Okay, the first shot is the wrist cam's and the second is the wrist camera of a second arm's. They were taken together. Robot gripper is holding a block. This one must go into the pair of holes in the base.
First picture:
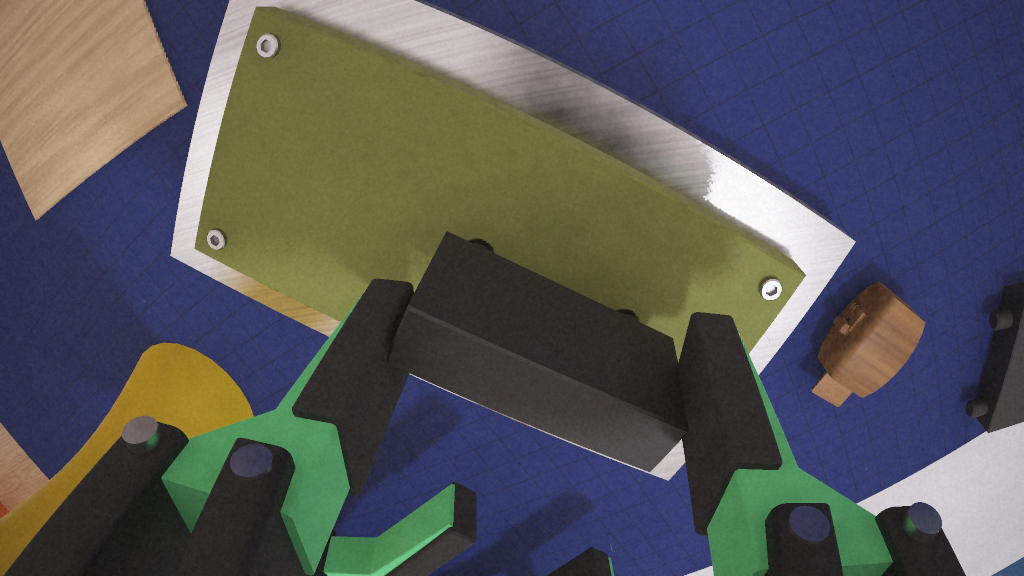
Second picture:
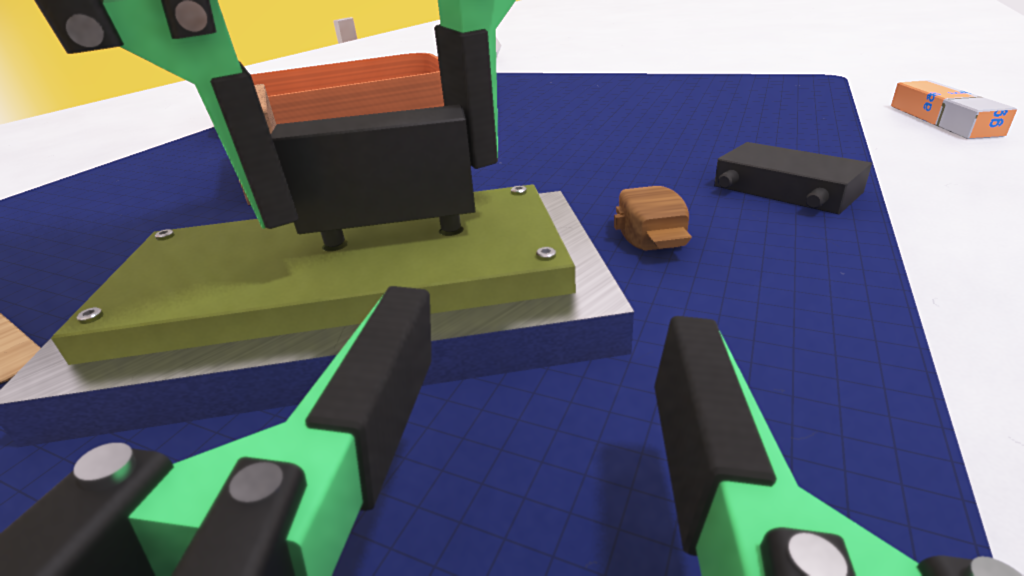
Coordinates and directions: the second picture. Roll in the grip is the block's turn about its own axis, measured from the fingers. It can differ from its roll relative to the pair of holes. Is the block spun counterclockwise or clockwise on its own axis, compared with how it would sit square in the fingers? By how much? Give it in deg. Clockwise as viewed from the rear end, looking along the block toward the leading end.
Clockwise, 22°
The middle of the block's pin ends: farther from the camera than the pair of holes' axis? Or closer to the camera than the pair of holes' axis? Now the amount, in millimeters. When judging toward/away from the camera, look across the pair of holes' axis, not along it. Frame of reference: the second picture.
Farther, 0.3 mm
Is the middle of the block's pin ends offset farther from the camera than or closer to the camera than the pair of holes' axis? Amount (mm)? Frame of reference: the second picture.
Farther, 0.3 mm
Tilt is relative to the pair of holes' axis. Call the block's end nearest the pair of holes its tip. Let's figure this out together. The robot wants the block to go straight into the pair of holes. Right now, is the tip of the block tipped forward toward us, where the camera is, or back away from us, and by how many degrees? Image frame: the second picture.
Back away from us, 4 degrees.
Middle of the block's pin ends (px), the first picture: (552, 290)
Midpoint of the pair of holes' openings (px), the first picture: (551, 290)
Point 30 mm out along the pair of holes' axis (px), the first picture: (546, 391)
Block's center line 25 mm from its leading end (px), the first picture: (543, 380)
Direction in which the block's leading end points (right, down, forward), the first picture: [0.12, -0.50, 0.86]
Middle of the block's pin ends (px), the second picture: (393, 235)
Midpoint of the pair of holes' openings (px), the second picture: (393, 237)
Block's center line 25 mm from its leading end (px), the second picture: (372, 140)
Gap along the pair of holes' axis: 0.5 mm
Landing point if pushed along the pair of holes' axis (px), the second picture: (393, 237)
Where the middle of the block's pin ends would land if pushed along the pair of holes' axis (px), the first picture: (552, 289)
